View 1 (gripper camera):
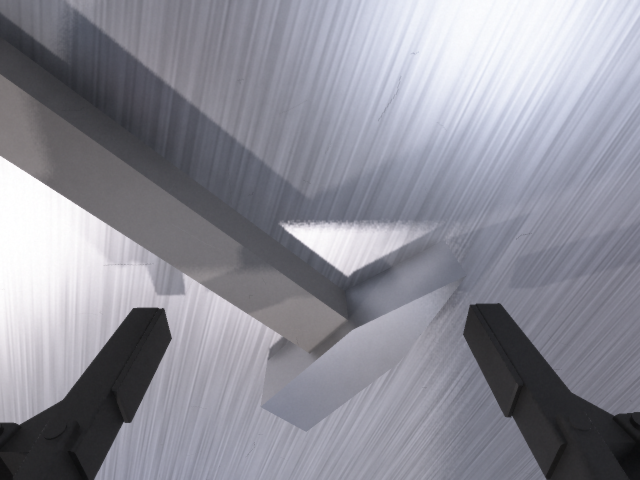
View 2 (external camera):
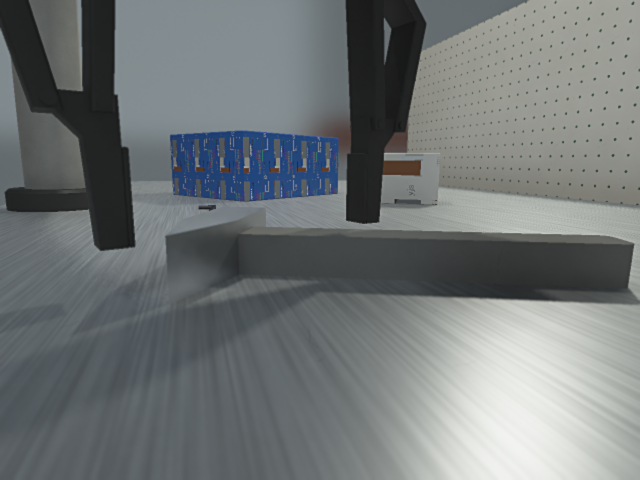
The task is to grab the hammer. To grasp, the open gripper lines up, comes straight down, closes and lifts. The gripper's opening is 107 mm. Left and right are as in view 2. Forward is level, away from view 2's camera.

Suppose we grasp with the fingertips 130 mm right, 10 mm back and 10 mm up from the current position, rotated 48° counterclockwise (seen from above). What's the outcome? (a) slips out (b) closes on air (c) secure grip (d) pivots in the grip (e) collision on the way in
b
